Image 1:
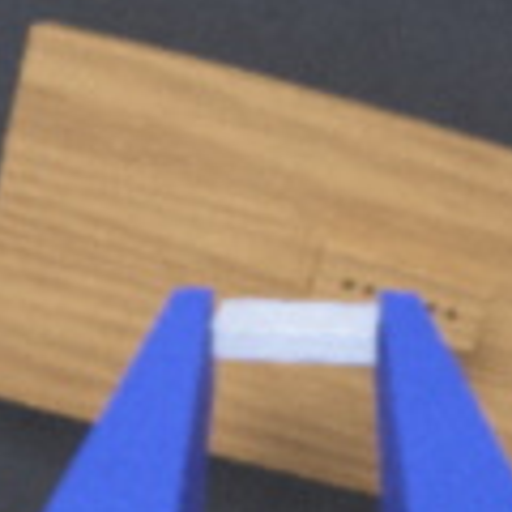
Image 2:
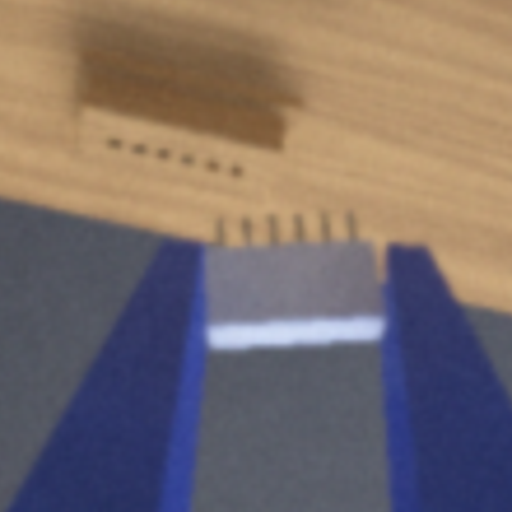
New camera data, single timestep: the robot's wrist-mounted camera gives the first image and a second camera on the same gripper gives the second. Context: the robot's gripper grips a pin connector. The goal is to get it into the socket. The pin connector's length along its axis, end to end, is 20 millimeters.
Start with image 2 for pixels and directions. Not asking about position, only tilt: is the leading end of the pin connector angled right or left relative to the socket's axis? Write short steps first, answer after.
Leading end at [284, 216]
20 mm back along its center line: [296, 332]
If it were straight, that would be at [277, 329]
The difference has a component of 19.7 px right
At about 8.07 px/mm, that's 19.7 / 8.07 = 2.4 mm
Its rear end leans asin(2.4 / 20) = 7° that way, so its leading end points left
=> Left
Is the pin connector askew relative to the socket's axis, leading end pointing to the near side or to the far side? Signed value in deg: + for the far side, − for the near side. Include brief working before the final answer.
Leading end at [284, 216]
20 mm back along its center line: [296, 332]
If it were straight, that would be at [277, 329]
The difference has a component of 1.2 px to the far side
At about 5.27 px/mm, that's 1.2 / 5.27 = 0.2 mm
Its rear end leans asin(0.2 / 20) = 1° that way, so its leading end points to the near side
=> -1
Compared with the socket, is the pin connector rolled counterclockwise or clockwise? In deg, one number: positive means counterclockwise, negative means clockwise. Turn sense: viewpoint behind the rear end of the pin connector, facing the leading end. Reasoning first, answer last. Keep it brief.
Across its leading end, its midline runs from [216, 220] to [353, 213]
Matched to the socket, that would run from [217, 207] to [350, 226]
So it's rolled about 16° counterclockwise
=> 16
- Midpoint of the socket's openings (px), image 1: [400, 300]
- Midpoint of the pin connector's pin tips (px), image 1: [304, 304]
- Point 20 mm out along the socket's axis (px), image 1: [417, 343]
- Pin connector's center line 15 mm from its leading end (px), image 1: [295, 334]
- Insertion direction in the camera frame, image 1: [0.06, -0.36, 0.93]
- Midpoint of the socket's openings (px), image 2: [175, 157]
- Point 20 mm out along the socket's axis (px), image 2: [158, 260]
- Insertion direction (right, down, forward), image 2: [0.10, -0.76, 0.64]
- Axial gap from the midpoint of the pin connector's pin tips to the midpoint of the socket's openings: 9.0 mm
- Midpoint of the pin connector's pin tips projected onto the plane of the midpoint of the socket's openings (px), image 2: [287, 172]
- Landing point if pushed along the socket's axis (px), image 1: [302, 286]
